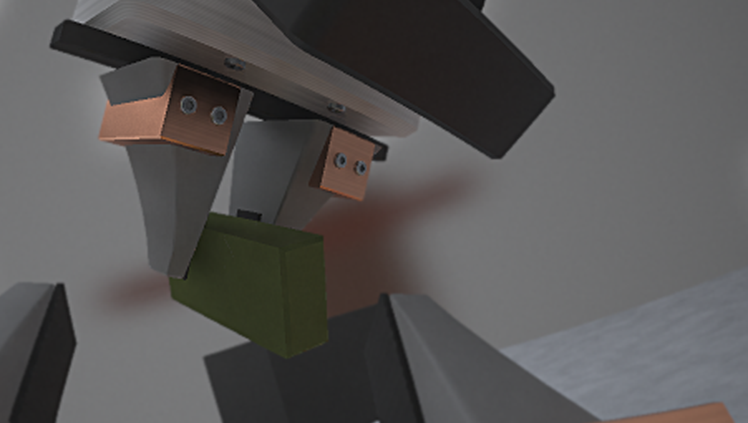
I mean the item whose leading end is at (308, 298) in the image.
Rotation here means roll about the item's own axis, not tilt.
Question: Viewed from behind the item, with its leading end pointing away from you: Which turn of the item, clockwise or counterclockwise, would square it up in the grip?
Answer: counterclockwise

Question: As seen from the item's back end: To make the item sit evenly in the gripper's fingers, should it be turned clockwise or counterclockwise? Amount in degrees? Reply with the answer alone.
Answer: counterclockwise, 22°

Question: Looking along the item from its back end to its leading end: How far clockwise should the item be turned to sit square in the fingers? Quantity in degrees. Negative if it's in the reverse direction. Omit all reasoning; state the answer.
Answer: -22
